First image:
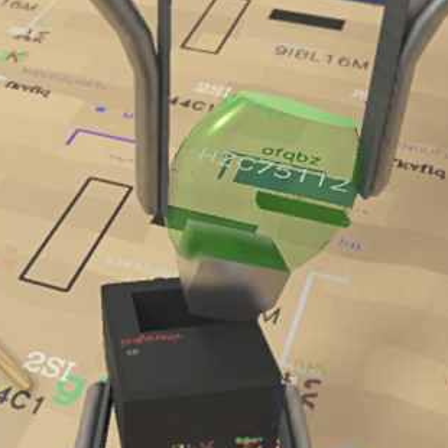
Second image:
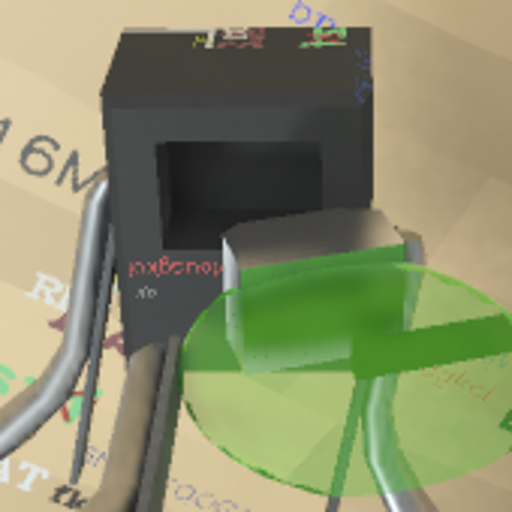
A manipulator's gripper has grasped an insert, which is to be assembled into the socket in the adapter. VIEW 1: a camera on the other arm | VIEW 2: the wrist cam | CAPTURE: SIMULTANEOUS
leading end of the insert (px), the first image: (212, 305)
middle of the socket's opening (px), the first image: (180, 307)
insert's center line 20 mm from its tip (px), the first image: (263, 189)
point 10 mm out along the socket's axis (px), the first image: (181, 253)
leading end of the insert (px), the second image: (288, 248)
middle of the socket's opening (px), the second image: (240, 196)
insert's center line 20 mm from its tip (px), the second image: (359, 369)
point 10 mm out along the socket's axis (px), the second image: (232, 252)
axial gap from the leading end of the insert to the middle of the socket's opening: 2 mm
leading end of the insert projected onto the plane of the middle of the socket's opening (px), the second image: (289, 234)
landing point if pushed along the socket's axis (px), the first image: (211, 318)

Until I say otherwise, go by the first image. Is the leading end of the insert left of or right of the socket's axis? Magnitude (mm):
5 mm right

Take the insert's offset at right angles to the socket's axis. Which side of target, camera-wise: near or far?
Near.

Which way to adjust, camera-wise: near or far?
Far.

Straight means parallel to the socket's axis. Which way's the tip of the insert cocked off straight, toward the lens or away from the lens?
Toward

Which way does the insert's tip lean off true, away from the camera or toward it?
Toward

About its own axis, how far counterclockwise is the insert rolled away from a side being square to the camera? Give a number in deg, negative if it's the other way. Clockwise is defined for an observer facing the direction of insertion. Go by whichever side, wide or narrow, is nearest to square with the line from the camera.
26

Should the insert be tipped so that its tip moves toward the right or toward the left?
Its tip should move toward the right.

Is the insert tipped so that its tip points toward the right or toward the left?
Its tip points toward the left.

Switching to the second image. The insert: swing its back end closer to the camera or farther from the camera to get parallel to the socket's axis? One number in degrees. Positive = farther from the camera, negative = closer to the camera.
2

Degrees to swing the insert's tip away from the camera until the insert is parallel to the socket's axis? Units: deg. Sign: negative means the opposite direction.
-2
